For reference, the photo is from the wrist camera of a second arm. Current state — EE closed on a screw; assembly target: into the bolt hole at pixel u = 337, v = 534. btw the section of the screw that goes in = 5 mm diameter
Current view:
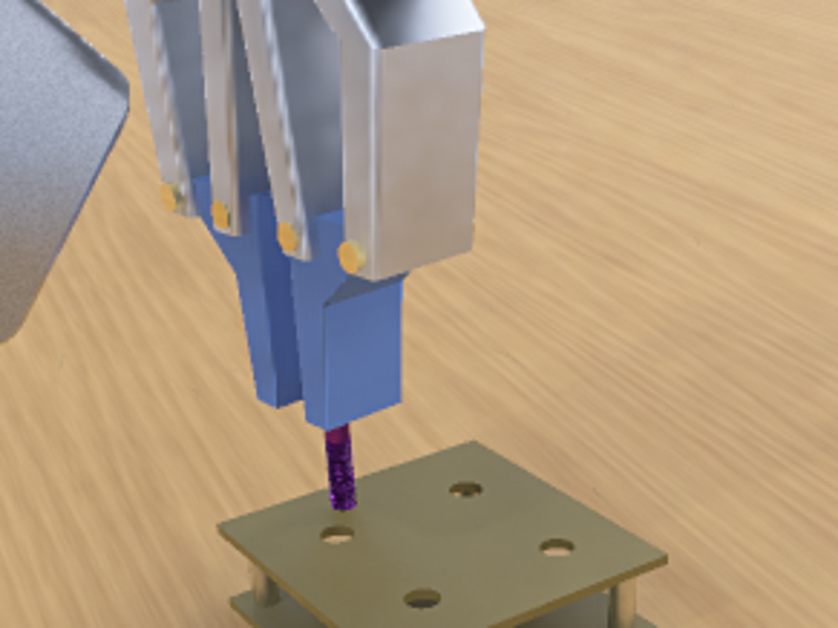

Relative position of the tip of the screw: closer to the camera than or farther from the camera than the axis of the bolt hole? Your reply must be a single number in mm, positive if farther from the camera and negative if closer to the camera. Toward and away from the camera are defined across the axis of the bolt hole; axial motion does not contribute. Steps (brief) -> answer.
Tip at (343, 505), bolt hole at (337, 534)
Gap along the axis ≈ 0.3 mm
Pushed straight in, it lands at (343, 507)
Its miss has a component of 26.4 px farther from the camera
Scale that way ≈ 2.54 px/mm
Offset = 26.4 / 2.54 = 10.4 mm
Answer: +10.4
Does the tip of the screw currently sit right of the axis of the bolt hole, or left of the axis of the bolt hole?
right
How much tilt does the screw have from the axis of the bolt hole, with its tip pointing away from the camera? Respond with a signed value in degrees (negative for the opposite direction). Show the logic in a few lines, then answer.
Tip at (343, 505)
10 mm back along its center line: (339, 455)
If it were straight, that would be at (338, 456)
The difference has a component of 1.3 px farther from the camera
At about 2.37 px/mm, that's 1.3 / 2.37 = 0.5 mm
Its upper end leans asin(0.5 / 10) = 3° that way, so its tip points closer to the camera
Answer: -3
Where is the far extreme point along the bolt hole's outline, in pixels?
(336, 525)
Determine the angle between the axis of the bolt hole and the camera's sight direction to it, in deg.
62 degrees
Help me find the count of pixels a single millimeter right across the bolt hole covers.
5.5
